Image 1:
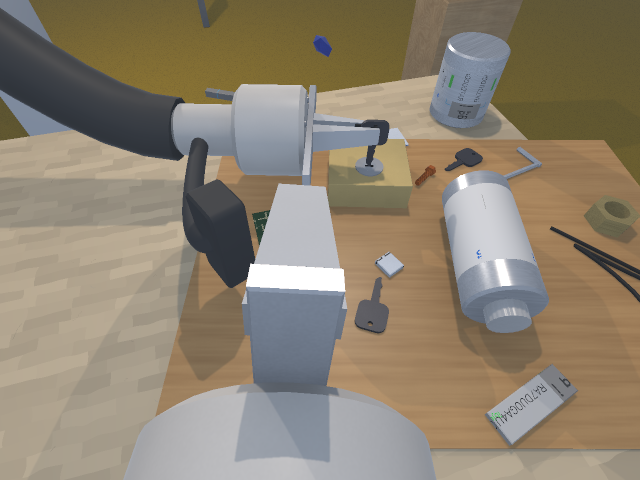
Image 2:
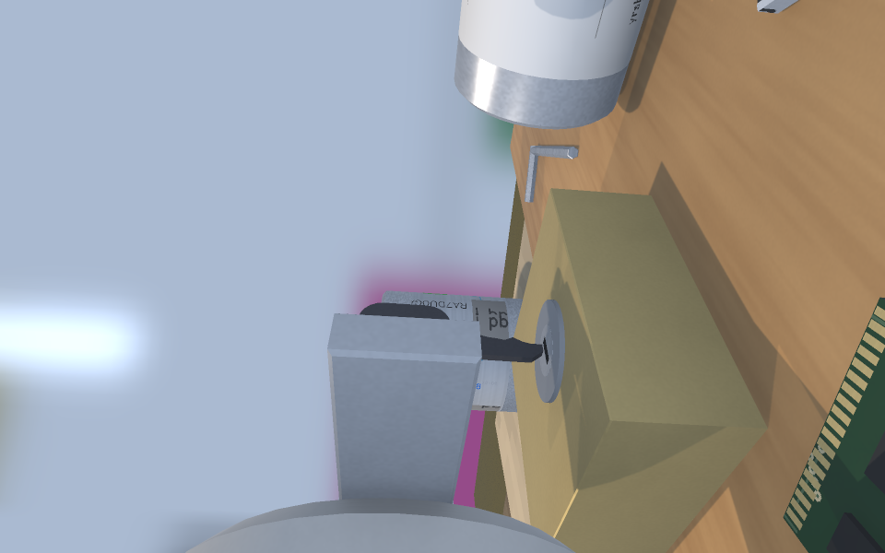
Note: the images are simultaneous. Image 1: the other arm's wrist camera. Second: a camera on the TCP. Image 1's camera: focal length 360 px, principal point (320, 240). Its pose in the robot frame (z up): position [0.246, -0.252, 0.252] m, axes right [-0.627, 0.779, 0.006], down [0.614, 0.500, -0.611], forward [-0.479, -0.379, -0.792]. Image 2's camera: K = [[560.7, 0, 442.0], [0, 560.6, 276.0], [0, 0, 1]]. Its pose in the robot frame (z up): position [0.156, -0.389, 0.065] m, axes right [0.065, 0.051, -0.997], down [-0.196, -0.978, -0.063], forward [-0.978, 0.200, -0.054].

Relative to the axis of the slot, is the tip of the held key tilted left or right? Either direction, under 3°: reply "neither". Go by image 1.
neither
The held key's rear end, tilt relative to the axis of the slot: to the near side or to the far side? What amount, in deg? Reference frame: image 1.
near side, 0.2°
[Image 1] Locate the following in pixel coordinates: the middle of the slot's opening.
(369, 165)
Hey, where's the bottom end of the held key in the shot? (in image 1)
(369, 165)
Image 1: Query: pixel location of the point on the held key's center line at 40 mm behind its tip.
(375, 128)
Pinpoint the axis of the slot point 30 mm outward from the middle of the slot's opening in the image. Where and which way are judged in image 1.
(373, 138)
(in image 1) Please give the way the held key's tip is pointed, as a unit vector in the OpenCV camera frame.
[-0.01, 0.61, 0.79]
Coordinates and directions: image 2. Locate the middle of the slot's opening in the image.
(545, 350)
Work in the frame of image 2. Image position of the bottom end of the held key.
(542, 350)
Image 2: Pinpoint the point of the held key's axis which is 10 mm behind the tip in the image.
(503, 347)
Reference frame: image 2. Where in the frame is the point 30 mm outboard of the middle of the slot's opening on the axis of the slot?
(428, 343)
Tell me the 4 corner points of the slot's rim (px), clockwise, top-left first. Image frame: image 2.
(544, 335), (549, 359), (547, 365), (542, 342)
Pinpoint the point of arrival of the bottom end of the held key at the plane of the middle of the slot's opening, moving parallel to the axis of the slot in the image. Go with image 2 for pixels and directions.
(546, 350)
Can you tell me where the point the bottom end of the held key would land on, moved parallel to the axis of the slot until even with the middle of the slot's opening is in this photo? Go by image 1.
(369, 165)
